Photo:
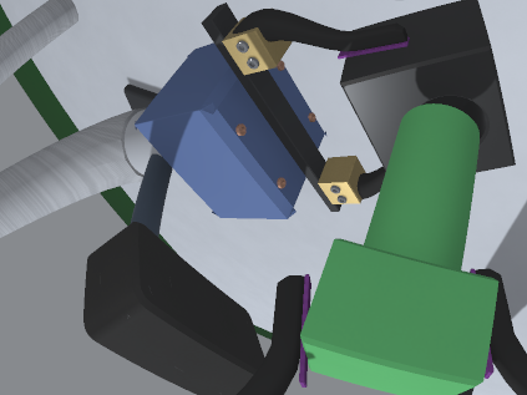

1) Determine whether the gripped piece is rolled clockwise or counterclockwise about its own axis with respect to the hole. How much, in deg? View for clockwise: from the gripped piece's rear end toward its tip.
27 deg clockwise
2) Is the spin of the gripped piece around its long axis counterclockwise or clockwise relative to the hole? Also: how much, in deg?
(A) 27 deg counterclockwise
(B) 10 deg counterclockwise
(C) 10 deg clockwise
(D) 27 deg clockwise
D
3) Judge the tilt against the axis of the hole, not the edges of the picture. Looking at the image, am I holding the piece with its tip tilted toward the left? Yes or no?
No
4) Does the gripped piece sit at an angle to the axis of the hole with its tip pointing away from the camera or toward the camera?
toward
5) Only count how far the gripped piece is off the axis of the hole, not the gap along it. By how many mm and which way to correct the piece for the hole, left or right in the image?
3 mm right
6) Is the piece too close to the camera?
Yes.
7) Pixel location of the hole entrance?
(449, 127)
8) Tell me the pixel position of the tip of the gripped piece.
(439, 132)
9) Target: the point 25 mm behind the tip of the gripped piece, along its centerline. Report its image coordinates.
(426, 197)
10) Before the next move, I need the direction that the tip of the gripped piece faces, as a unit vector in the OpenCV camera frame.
[0.26, -0.75, 0.61]
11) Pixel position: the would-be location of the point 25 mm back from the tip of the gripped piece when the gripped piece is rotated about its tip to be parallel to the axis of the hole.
(442, 195)
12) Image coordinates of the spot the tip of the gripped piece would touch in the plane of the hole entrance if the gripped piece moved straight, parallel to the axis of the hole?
(438, 102)
